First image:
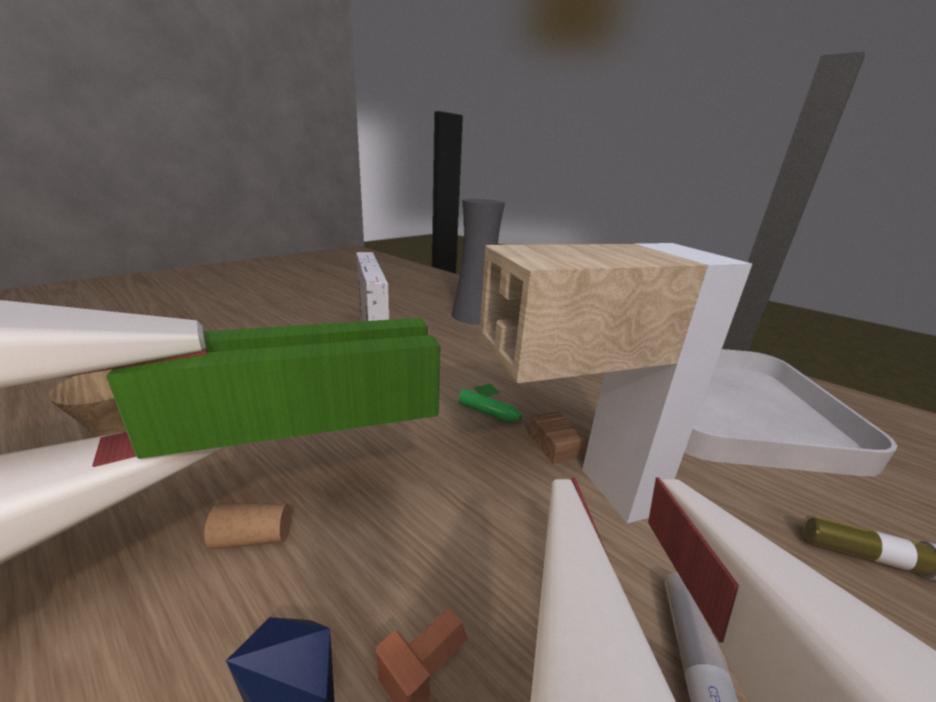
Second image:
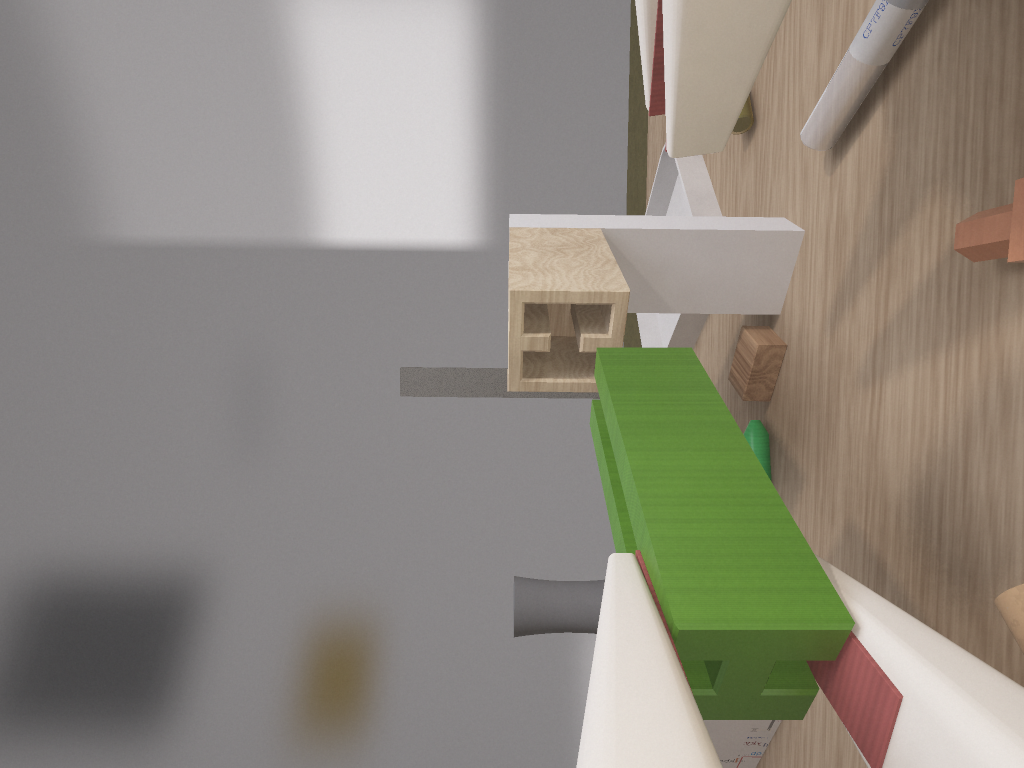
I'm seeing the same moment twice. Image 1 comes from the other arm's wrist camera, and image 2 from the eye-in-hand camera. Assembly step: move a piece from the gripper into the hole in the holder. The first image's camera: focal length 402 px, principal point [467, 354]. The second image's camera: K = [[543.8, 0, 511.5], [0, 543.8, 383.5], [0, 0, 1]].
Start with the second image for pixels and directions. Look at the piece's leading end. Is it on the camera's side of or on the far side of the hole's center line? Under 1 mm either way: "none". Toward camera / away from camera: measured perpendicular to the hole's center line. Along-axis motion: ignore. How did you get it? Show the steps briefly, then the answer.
The second image: tip at [637, 386], hole at [565, 344]
The first image: tip at [430, 364], hole at [500, 310]
Let g be the gap along the axis, d the offset away from the second image's camera, and s the offset to the right in the second image
s ≈ 20.0 mm
In the second image it looks 17.6 mm out along the axis: 0.47 g + 0.88 d - 0.09 s = 17.6
In the first image it looks 28.7 mm out along the axis: 0.92 g + 0.39 d + 0.01 s = 28.7
Solving: g = 28.0 mm, d = 7.1 mm
=> far side
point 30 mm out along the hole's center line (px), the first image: [425, 314]
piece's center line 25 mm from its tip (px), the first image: [365, 371]
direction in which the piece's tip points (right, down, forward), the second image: [0.00, -0.53, 0.85]
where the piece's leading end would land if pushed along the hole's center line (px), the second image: [623, 345]
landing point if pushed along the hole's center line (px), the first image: [495, 358]
